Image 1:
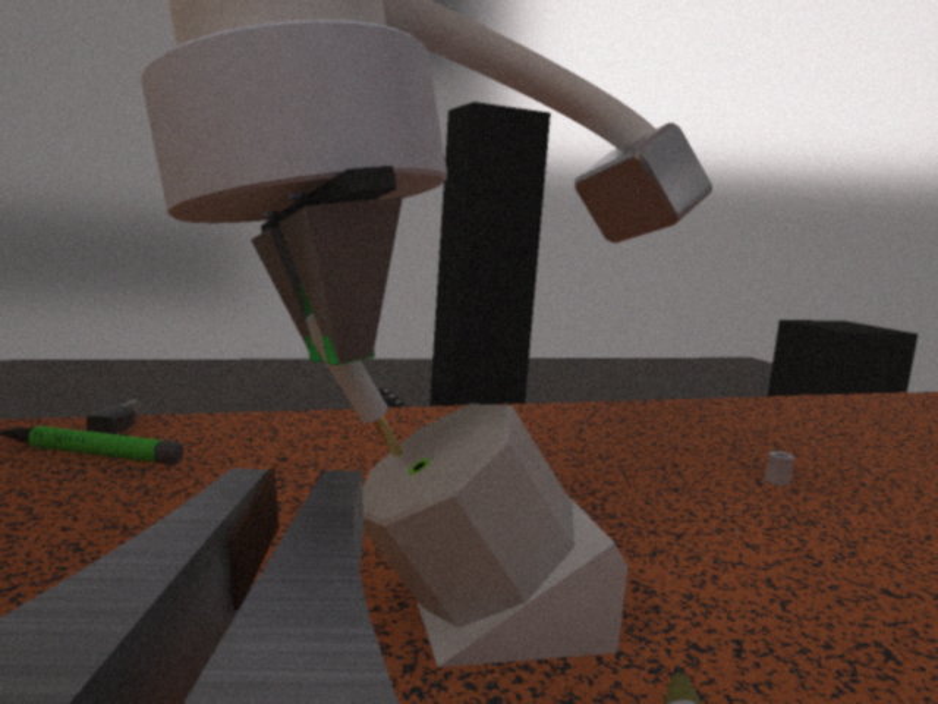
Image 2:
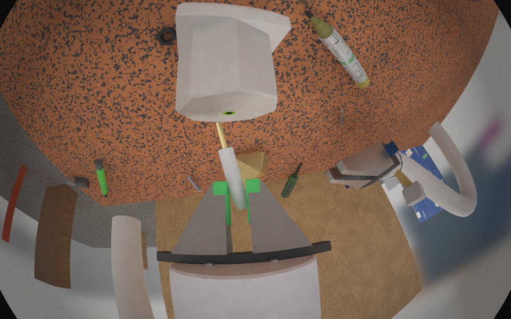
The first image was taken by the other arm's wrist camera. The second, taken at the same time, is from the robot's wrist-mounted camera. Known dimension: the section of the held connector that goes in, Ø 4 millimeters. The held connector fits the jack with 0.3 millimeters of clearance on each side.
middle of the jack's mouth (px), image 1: [419, 466]
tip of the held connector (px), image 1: [398, 454]
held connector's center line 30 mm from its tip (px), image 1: [356, 384]
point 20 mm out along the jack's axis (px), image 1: [386, 418]
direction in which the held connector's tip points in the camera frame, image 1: [0.40, 0.79, 0.47]
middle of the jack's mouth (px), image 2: [229, 113]
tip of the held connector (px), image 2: [218, 122]
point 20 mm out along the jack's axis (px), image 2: [231, 144]
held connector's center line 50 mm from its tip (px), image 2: [239, 198]
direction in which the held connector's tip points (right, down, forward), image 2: [-0.28, -0.96, 0.01]
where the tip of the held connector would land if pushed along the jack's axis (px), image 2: [217, 114]
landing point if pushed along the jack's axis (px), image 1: [406, 465]
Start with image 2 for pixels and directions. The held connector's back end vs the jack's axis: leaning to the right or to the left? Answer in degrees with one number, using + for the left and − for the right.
-12
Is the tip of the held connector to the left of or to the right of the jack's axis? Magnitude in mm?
left, 7.4 mm
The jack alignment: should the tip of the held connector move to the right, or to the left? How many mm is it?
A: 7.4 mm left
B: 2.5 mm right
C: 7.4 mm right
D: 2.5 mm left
C
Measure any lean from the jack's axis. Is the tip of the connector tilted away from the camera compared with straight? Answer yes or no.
yes
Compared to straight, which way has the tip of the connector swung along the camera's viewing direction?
Away from the camera
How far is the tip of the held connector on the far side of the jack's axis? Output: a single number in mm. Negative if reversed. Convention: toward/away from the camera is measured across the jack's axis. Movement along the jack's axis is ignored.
2.5
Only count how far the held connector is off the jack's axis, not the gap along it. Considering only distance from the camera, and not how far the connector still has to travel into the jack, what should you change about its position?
Move it closer to the camera
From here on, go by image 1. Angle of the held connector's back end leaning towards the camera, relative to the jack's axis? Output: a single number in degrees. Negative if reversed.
11
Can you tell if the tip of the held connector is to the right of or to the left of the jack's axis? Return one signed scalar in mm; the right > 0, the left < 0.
-3.2
